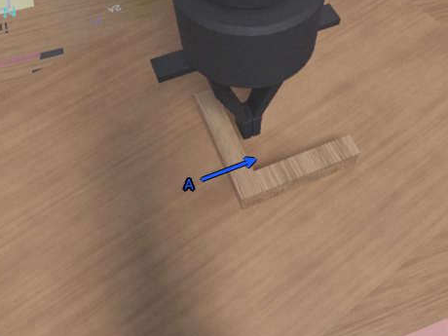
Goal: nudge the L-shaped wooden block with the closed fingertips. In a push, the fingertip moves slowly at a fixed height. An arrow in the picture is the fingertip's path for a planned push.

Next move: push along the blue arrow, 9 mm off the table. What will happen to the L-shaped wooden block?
It slides along with almost no turn.
